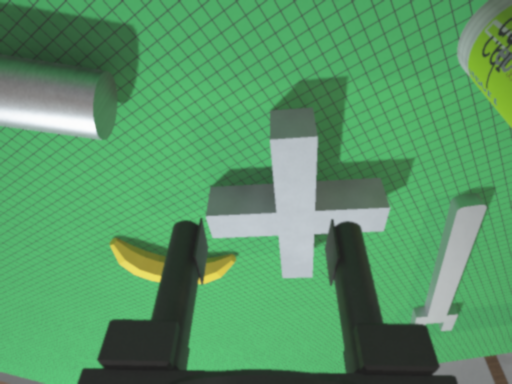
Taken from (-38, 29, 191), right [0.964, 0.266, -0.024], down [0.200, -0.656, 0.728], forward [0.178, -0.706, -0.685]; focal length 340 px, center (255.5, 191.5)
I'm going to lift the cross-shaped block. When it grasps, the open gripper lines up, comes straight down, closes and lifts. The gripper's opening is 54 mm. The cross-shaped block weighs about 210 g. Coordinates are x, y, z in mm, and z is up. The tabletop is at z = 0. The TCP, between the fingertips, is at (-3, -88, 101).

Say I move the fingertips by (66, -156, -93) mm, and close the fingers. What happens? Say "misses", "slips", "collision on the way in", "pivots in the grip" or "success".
success

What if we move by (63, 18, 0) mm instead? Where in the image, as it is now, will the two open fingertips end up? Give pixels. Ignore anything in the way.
(354, 234) and (479, 235)

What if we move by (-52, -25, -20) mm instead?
(100, 212) and (206, 212)
